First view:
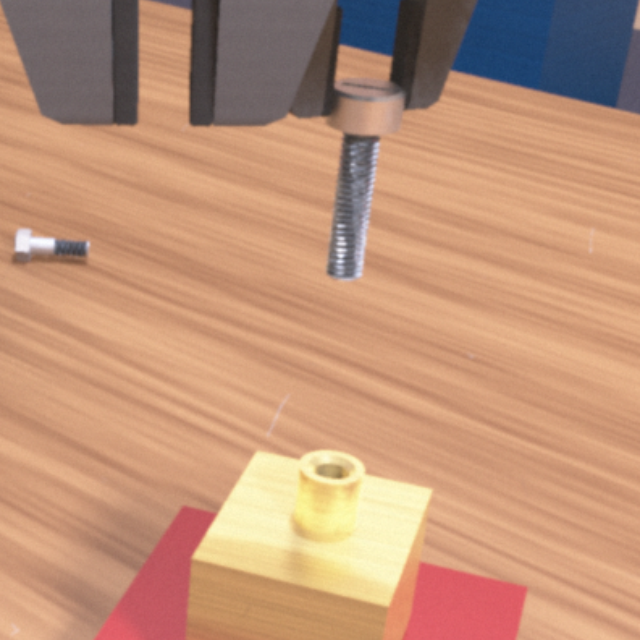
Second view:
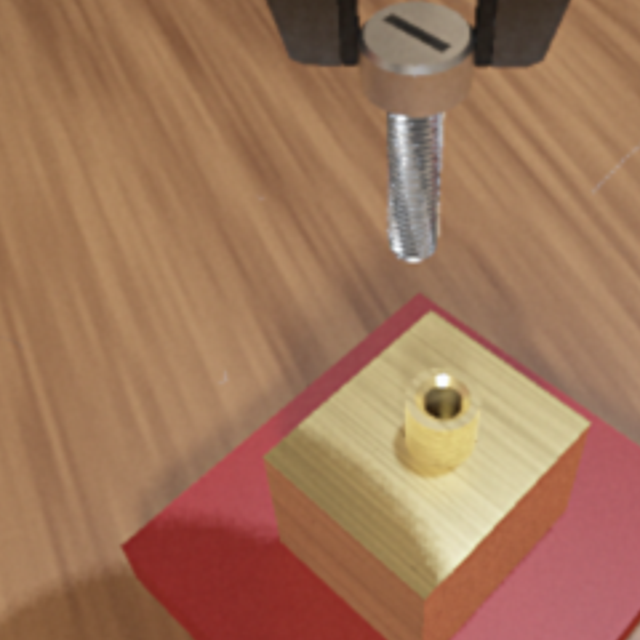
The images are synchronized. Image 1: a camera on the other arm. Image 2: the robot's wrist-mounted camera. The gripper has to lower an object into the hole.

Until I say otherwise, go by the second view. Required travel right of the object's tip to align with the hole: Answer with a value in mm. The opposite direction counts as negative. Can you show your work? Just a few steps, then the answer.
Lower end at (412, 244), hole at (443, 398)
Gap along the axis ≈ 39.0 mm
Pushed straight in, it lands at (409, 419)
Its miss has a component of 32.3 px left
Scale that way ≈ 6.62 px/mm
Offset = 32.3 / 6.62 = 4.9 mm
So: 4.9

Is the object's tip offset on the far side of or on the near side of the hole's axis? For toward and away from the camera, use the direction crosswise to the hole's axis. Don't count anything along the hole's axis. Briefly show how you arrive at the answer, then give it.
The second view: lower end at (412, 244), hole at (443, 398)
The first view: lower end at (343, 274), hole at (331, 466)
Let g be the gap along the axis, d the offset away from the second view's camera, and s the offset to the right in the second view
s ≈ -4.9 mm
In the second view it looks 18.1 mm out along the axis: 0.55 g + 0.83 d + 0.02 s = 18.1
In the first view it looks 30.8 mm out along the axis: 0.87 g + 0.43 d + 0.25 s = 30.8
Solving: g = 38.6 mm, d = -3.7 mm
So: near side

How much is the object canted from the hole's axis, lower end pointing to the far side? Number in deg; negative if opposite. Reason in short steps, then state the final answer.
If it were straight, the object would be seen about 42° from end-on
It's seen about 42° from end-on
Its tail end leans 42 - 42 = 0°
So: 0
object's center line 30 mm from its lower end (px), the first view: (367, 88)
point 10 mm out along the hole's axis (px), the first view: (338, 417)
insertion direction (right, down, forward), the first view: [-0.03, 0.87, 0.50]
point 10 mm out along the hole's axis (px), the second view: (445, 360)
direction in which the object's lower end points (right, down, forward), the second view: [0.02, 0.63, 0.77]
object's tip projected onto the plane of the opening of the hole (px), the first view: (316, 482)

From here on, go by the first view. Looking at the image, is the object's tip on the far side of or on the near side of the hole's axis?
near side

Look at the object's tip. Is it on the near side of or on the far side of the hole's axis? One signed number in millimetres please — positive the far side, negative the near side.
-6.0
